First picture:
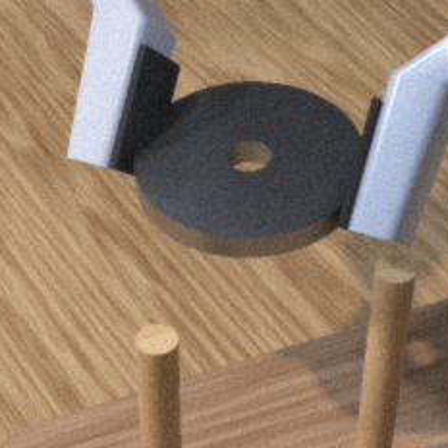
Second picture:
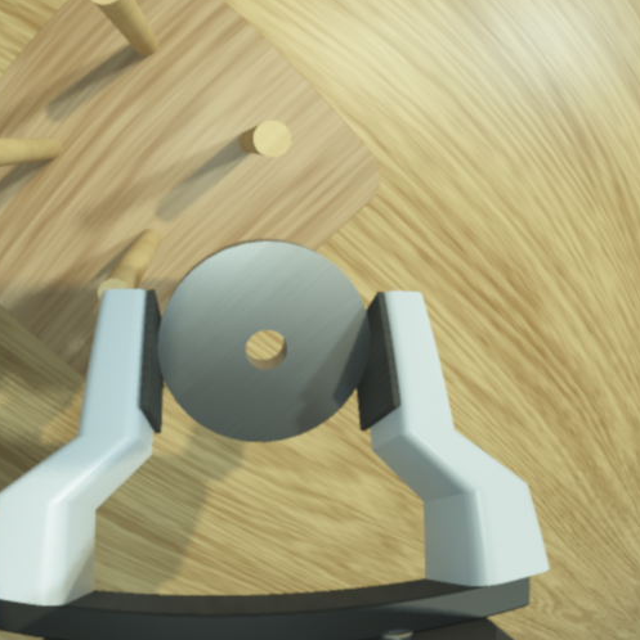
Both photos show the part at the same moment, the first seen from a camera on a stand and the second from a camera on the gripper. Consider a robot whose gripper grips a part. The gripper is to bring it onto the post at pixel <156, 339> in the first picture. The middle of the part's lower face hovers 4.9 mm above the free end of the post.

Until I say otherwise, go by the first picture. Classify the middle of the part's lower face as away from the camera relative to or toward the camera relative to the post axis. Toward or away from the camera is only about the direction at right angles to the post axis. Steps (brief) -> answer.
Leading end at (249, 177), post at (156, 339)
Gap along the axis ≈ 4.9 mm
Pushed straight on, it lands at (248, 199)
Its miss has a component of 138.8 px away from the camera
Scale that way ≈ 4.01 px/mm
Offset = 138.8 / 4.01 = 34.6 mm
Answer: Away
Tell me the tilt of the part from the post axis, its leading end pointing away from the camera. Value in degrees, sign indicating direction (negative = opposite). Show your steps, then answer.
Leading end at (249, 177)
10 mm back along its center line: (248, 133)
If it were straight, that would be at (250, 130)
The difference has a component of 2.5 px toward the camera
At about 3.61 px/mm, that's 2.5 / 3.61 = 0.7 mm
Its tail end leans asin(0.7 / 10) = 4° that way, so its leading end points away from the camera
Answer: 4
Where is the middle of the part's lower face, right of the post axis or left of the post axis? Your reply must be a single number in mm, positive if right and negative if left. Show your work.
Leading end at (249, 177), post at (156, 339)
Gap along the axis ≈ 4.9 mm
Pushed straight on, it lands at (248, 199)
Its miss has a component of 93.2 px right
Scale that way ≈ 5.95 px/mm
Offset = 93.2 / 5.95 = 15.7 mm
Answer: 15.7
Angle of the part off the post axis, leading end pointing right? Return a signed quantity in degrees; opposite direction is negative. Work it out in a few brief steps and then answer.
Leading end at (249, 177)
10 mm back along its center line: (248, 133)
If it were straight, that would be at (250, 130)
The difference has a component of 2.3 px left
At about 5.93 px/mm, that's 2.3 / 5.93 = 0.4 mm
Its tail end leans asin(0.4 / 10) = 2° that way, so its leading end points right
Answer: 2
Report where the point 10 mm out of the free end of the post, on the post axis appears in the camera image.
(154, 293)
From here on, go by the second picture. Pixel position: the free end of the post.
(272, 138)
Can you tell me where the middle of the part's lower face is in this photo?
(263, 341)
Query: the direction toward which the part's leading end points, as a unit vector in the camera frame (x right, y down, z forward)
[-0.01, -0.34, 0.94]
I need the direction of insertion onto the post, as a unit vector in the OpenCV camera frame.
[0.00, -0.41, 0.91]
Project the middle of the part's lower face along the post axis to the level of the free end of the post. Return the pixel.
(261, 331)
